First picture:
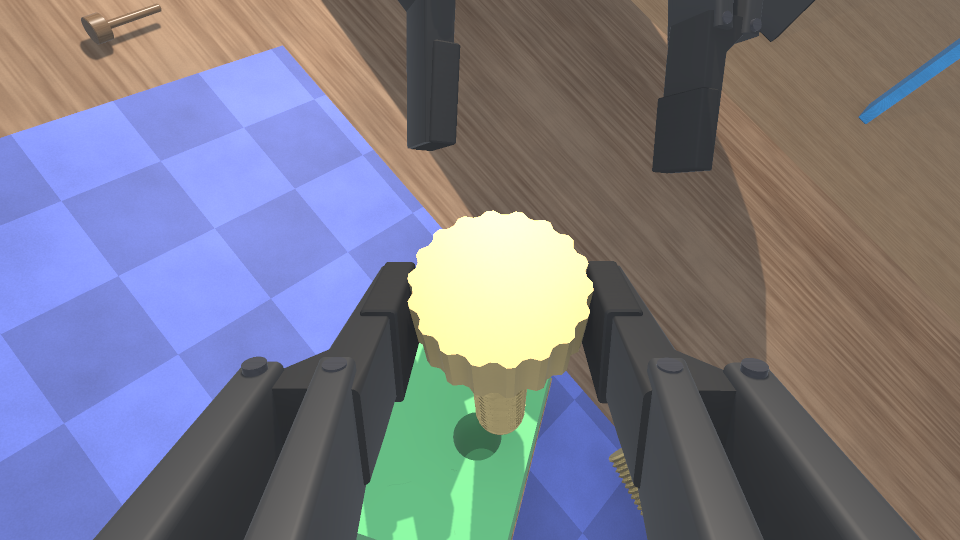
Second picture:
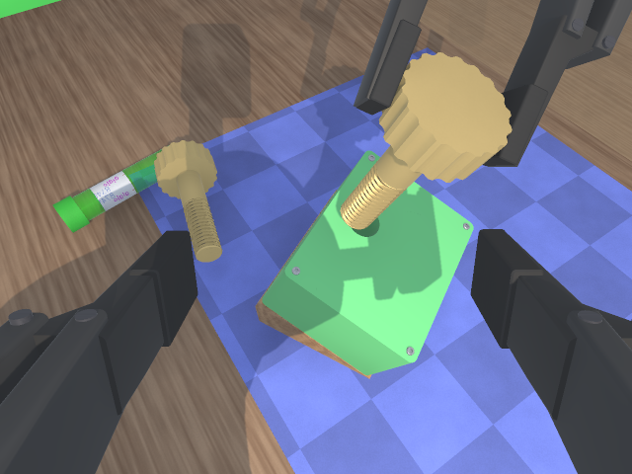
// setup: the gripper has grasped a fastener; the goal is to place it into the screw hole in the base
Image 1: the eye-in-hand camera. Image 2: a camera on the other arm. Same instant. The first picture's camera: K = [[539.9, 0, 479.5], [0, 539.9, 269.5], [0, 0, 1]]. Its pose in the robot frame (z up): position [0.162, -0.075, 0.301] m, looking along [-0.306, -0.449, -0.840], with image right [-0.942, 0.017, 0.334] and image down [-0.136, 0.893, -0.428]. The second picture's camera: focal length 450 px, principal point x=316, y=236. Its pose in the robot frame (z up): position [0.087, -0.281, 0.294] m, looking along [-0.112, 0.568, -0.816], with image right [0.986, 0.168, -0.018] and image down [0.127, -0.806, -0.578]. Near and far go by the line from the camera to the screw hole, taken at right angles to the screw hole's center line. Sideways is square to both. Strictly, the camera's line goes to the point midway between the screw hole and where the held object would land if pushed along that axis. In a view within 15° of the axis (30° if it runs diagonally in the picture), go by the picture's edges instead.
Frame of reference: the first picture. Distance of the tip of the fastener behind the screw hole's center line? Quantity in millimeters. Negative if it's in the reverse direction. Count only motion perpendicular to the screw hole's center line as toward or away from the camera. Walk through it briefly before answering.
The first picture: leading end at x=500, y=411, screw hole at x=477, y=435
The second picture: leading end at x=356, y=214, screw hole at x=364, y=221
Let g be the gap along the axis, d the offset away from the first picture's camera, and s the offset to the right in the first picture
s ≈ 10.1 mm
In the first picture it looks 8.1 mm out along the axis: 0.29 g + 0.95 d - 0.07 s = 8.1
In the second picture it looks -0.4 mm out along the axis: 0.58 g - 0.7 d - 0.41 s = -0.4
Solving: g = 12.9 mm, d = 5.3 mm
So: 5.3
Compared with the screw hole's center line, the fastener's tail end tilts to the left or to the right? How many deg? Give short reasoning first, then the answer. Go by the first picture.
Leading end at x=500, y=411
50 mm back along its center line: x=499, y=360
If it were straight, that would be at x=499, y=360
The difference has a component of 0.0 px to the left
At about 3.01 px/mm, that's 0.0 / 3.01 = 0.0 mm
Its tail end leans asin(0.0 / 50) = 0° that way
So: 0°
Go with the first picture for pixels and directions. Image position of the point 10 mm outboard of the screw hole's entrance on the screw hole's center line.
x=476, y=428
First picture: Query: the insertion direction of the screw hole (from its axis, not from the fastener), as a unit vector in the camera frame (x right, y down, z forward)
[0.03, 0.56, 0.83]
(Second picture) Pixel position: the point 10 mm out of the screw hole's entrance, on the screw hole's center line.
x=371, y=214
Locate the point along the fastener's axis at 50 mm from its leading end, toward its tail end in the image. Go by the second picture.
x=397, y=168
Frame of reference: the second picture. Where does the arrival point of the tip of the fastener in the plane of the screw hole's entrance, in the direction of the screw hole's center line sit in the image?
x=347, y=223
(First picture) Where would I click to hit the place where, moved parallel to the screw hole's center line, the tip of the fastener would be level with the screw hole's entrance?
x=500, y=422
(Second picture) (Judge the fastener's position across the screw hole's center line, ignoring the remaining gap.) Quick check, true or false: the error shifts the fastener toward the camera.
True
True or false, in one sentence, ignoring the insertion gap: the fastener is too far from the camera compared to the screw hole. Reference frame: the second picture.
False, it is not too far from the camera.
